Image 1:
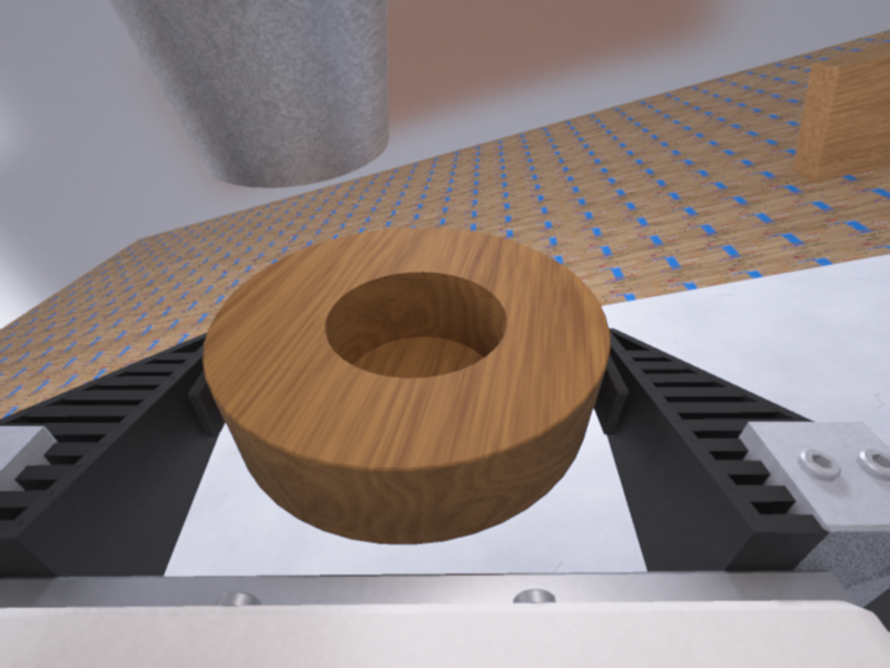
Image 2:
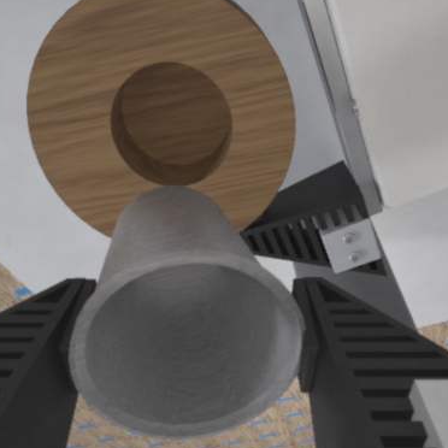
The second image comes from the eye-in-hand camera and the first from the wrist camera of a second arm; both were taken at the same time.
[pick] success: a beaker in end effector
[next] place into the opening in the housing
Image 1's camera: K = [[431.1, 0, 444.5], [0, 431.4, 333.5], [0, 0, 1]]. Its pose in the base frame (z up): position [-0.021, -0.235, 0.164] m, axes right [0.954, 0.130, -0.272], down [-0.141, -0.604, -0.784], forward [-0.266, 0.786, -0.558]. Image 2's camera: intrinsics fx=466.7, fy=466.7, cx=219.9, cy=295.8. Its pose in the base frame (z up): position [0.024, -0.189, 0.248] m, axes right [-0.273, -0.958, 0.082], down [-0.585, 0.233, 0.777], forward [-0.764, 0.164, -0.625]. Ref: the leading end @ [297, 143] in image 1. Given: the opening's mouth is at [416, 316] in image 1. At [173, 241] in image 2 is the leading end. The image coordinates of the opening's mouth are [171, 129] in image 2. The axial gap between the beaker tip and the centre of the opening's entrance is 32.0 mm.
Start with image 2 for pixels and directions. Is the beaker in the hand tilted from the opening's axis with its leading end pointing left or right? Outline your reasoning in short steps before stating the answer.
Leading end at [173, 241]
30 mm back along its center line: [182, 301]
If it were straight, that would be at [162, 307]
The difference has a component of 18.3 px right
At about 4.51 px/mm, that's 18.3 / 4.51 = 4.1 mm
Its back end leans asin(4.1 / 30) = 8° that way, so its leading end points left
Final answer: left
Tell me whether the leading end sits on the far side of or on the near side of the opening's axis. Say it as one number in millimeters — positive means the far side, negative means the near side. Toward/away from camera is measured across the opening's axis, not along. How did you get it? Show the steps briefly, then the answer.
Image 2: leading end at [173, 241], opening at [171, 129]
Image 1: leading end at [297, 143], opening at [416, 316]
Let g be the gap along the axis, d the offset away from image 2's camera, and s the offset to the right in image 2
s ≈ 6.6 mm
In image 2 it looks 28.0 mm out along the axis: 0.3 g + 0.95 d - 0.07 s = 28.0
In image 1 it looks 31.2 mm out along the axis: 0.82 g + 0.39 d - 0.42 s = 31.2
Solving: g = 32.0 mm, d = 19.9 mm
Final answer: +19.9
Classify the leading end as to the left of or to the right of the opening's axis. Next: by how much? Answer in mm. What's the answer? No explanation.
6.6 mm right
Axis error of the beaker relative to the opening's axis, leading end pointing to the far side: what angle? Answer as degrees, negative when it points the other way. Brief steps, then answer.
Leading end at [173, 241]
30 mm back along its center line: [182, 301]
If it were straight, that would be at [162, 307]
The difference has a component of 8.8 px to the near side
At about 3.57 px/mm, that's 8.8 / 3.57 = 2.5 mm
Its back end leans asin(2.5 / 30) = 5° that way, so its leading end points to the far side
Final answer: +5
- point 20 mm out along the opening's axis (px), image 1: [411, 224]
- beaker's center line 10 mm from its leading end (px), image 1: [280, 79]
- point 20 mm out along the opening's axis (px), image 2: [166, 151]
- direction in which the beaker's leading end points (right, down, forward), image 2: [-0.16, -0.54, 0.83]
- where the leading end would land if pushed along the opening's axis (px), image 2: [180, 193]
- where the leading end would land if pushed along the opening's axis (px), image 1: [328, 297]
